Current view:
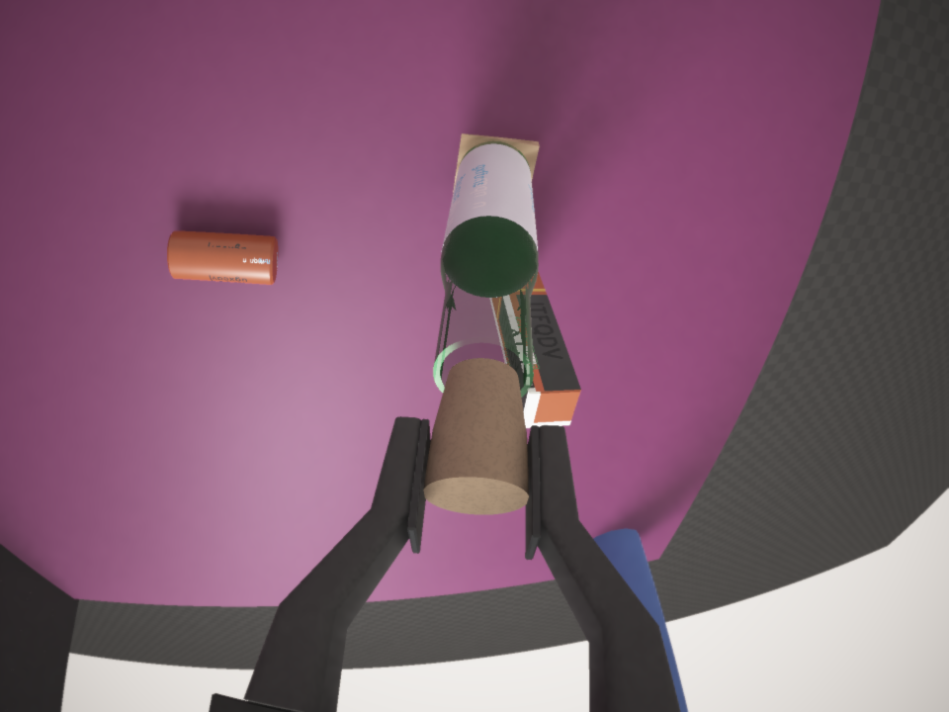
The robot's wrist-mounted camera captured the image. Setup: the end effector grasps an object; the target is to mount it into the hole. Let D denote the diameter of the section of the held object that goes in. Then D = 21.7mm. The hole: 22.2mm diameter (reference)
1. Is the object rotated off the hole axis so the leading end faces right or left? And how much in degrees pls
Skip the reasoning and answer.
0 deg
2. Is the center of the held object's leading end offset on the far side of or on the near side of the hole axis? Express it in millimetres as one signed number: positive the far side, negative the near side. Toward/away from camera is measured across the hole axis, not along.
-3
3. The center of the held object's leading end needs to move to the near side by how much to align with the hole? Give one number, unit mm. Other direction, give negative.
-3
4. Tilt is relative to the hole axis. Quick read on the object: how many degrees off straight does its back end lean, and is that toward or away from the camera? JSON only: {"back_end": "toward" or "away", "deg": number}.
{"back_end": "away", "deg": 11}
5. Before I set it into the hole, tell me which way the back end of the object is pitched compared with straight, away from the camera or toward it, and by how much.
Away from the camera by 11°
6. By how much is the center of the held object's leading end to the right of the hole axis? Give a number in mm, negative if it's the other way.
0
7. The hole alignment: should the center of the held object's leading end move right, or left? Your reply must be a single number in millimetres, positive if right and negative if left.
0
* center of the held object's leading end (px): [483, 378]
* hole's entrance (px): [483, 375]
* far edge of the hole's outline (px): [481, 404]
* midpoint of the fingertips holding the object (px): [479, 438]
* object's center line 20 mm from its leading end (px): [478, 452]
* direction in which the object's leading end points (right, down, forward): [0.05, -0.82, 0.57]
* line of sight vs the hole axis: 45 deg
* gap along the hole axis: 4 mm
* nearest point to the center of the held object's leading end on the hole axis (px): [482, 387]
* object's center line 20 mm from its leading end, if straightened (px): [479, 443]
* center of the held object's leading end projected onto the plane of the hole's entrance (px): [483, 366]
